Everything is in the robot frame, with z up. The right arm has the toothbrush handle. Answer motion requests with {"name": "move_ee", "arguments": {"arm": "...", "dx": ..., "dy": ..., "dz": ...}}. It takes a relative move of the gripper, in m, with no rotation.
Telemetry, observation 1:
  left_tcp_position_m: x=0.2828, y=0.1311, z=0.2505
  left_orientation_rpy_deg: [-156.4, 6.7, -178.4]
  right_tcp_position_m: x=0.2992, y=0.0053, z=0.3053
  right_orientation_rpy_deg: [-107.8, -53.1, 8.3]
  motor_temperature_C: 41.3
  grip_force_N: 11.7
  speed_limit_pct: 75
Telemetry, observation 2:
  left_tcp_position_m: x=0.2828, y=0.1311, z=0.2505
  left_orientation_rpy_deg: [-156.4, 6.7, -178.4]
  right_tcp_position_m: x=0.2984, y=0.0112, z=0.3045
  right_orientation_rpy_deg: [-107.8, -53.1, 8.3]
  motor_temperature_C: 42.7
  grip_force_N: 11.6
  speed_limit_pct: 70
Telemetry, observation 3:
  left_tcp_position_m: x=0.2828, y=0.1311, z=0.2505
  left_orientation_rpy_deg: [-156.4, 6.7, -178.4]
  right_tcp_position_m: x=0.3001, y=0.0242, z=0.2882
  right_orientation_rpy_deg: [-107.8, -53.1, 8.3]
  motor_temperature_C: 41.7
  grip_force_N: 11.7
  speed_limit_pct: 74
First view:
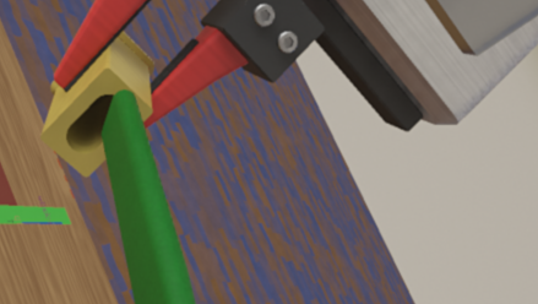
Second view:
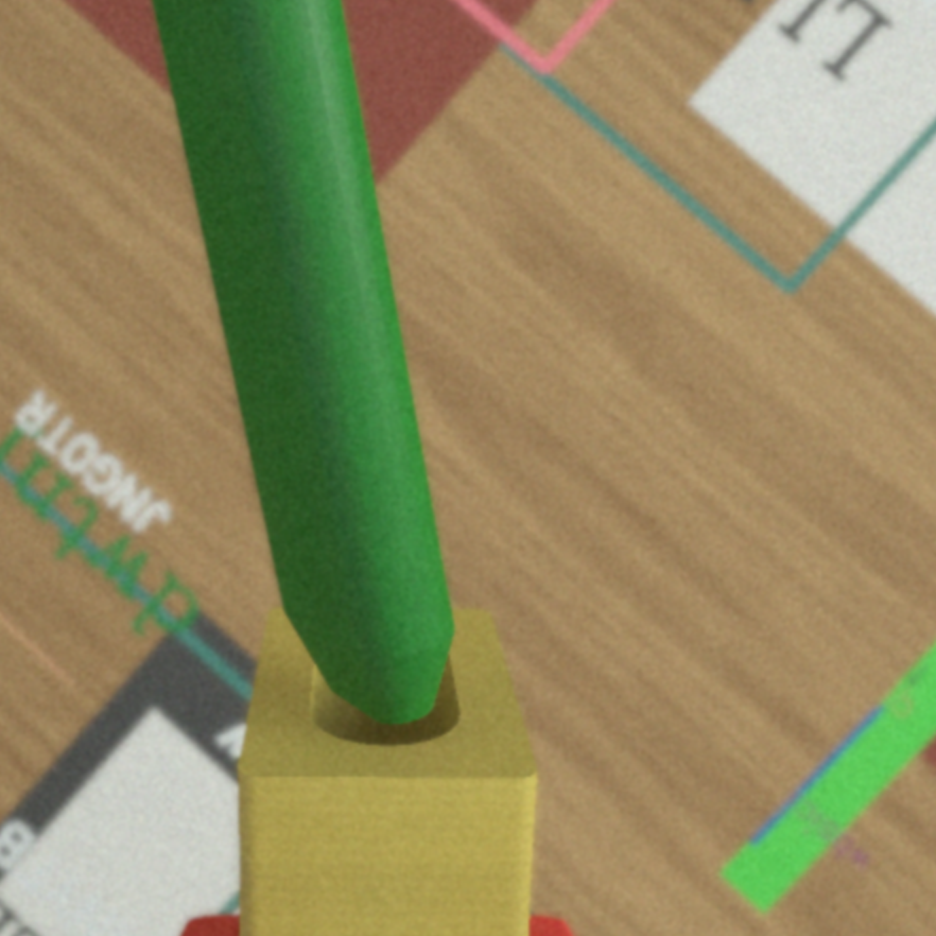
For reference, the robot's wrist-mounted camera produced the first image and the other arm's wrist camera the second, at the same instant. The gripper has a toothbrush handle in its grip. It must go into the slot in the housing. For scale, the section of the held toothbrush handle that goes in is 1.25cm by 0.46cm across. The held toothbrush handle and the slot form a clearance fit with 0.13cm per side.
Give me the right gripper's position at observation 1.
x=0.2992, y=0.0053, z=0.3053
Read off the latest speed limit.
74%
